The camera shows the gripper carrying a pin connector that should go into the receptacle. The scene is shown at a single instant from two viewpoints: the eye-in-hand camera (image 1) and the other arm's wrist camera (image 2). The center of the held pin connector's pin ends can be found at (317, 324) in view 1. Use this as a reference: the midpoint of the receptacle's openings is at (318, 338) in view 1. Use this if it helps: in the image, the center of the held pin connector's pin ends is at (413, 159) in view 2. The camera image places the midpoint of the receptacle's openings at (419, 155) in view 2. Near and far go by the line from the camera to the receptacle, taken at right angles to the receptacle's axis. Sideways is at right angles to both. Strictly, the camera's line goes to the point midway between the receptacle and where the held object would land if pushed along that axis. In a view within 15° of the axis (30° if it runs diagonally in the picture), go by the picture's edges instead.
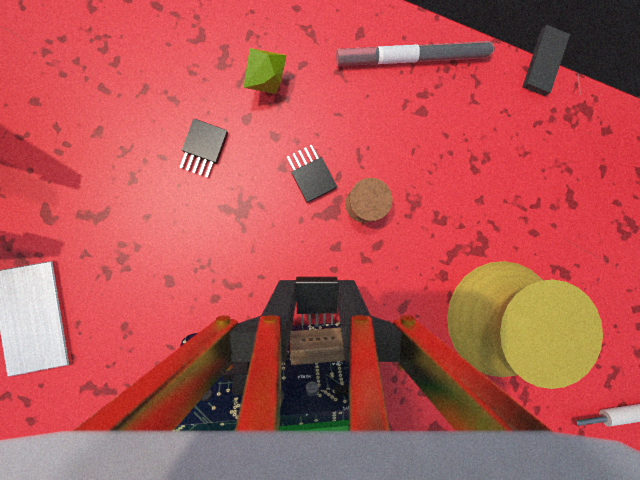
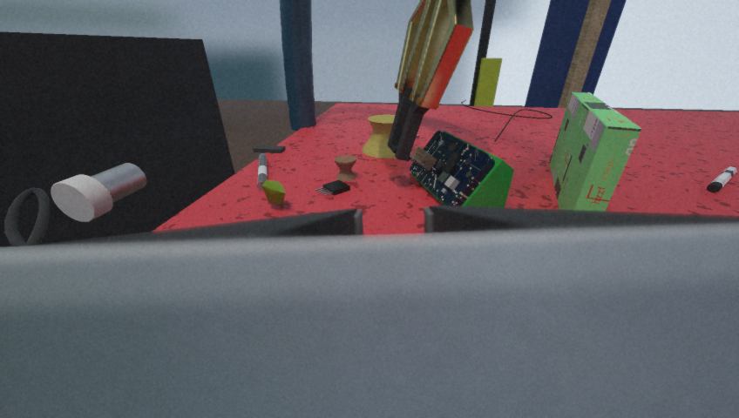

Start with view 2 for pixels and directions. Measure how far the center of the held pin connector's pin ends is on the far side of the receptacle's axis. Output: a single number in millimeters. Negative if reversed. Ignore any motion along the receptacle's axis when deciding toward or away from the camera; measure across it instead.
+0.5
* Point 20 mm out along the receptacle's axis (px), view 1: (317, 307)
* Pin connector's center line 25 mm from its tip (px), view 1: (316, 282)
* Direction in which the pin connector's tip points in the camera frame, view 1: [0.01, 0.85, 0.52]
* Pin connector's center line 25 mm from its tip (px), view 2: (393, 147)
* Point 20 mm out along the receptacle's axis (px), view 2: (404, 144)
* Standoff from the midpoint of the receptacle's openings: 2.7 mm
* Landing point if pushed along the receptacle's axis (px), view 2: (415, 161)
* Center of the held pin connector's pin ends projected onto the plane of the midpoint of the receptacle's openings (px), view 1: (317, 328)
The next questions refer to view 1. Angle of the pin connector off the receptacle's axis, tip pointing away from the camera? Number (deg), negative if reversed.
-3
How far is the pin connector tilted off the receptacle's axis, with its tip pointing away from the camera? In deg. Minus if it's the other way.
-3
